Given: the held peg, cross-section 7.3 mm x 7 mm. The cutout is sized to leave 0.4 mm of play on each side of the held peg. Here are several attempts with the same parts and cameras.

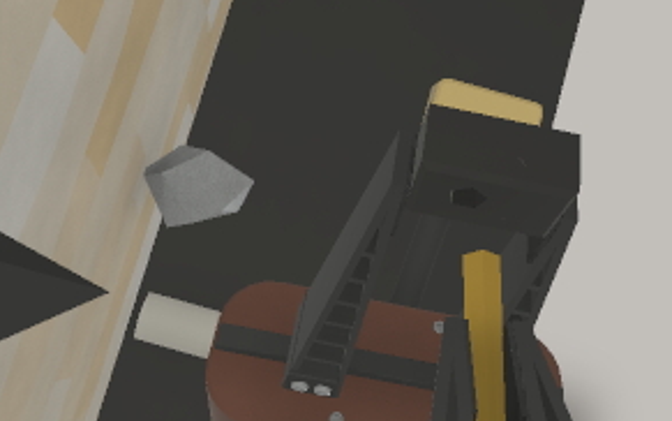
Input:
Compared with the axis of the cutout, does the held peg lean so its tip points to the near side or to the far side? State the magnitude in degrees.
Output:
1° to the near side
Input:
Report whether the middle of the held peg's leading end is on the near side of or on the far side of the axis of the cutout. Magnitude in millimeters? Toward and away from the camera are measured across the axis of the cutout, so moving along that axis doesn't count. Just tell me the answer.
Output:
0.1 mm to the near side
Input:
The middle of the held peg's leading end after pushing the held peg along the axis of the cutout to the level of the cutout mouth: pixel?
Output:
[486, 199]

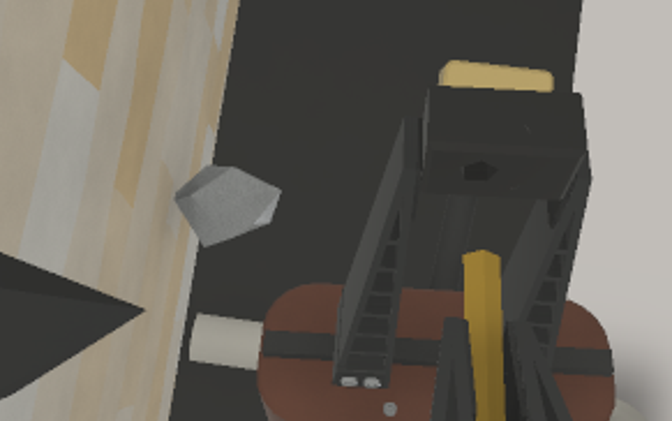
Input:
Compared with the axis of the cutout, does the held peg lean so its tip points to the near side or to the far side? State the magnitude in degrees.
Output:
0°
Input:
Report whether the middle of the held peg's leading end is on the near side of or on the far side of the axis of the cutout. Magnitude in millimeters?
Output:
0.0 mm
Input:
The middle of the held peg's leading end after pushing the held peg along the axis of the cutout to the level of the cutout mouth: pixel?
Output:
[478, 171]

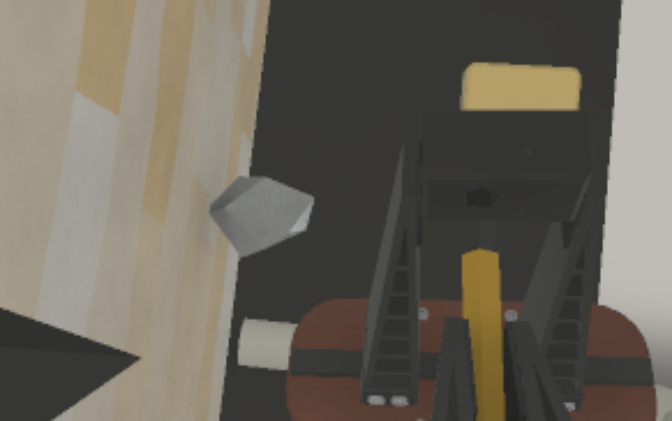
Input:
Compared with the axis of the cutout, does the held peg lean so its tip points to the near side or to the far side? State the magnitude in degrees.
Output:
2° to the near side
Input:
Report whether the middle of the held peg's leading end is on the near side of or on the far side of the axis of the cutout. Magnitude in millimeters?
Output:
2.3 mm to the far side
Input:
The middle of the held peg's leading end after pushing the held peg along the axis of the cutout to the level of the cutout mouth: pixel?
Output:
[479, 203]

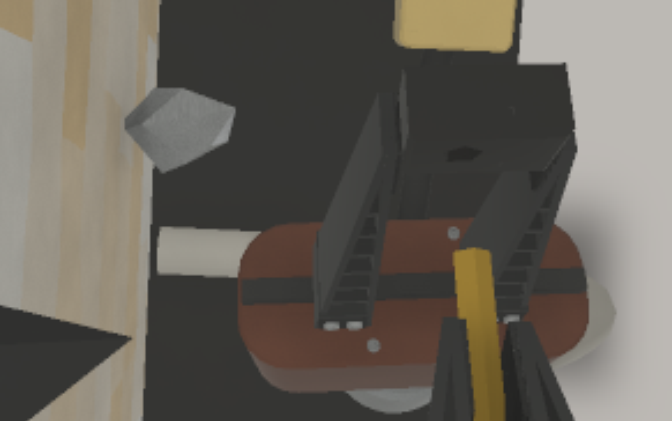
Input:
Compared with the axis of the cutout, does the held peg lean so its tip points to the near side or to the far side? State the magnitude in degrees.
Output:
0°
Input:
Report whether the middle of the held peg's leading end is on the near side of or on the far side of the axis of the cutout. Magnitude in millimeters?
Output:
0.3 mm to the far side
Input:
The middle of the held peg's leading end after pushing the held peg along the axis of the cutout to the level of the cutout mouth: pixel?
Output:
[461, 155]

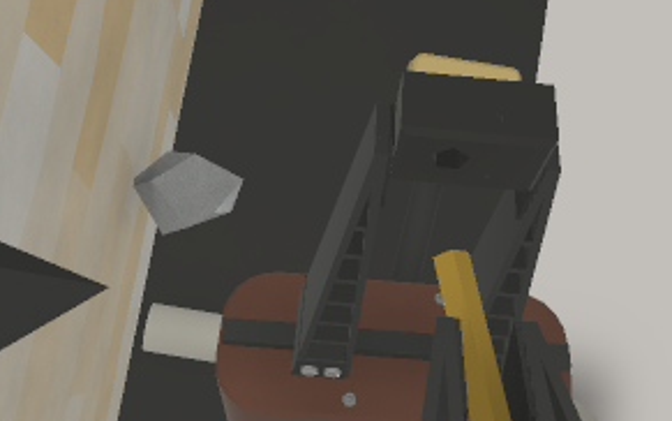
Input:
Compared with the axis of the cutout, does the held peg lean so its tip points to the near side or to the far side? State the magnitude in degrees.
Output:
4° to the near side
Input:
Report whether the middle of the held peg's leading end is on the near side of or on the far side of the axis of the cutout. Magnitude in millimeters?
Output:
0.4 mm to the far side
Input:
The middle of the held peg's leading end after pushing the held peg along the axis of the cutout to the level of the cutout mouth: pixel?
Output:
[449, 160]
